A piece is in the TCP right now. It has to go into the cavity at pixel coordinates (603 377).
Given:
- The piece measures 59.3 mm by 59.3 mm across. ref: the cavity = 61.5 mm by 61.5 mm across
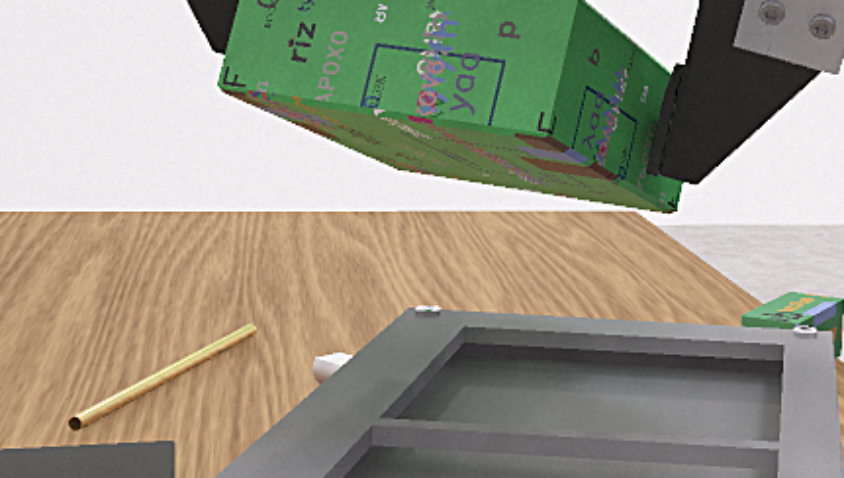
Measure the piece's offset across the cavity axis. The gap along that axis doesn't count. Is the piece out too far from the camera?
Yes
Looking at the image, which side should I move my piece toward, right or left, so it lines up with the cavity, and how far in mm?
Right, 25.5 mm
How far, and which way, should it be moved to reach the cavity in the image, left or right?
25.5 mm right
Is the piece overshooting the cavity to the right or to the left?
left
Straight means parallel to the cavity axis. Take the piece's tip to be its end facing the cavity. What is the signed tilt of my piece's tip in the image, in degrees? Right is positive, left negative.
-11.0°
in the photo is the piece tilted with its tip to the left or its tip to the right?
left
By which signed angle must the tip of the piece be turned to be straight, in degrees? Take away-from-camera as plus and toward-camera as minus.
+15.7°
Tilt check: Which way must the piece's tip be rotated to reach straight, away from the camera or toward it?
The tip must be rotated 15.7° away from the camera.
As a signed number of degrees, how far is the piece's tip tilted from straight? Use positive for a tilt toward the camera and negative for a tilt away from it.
+15.7°
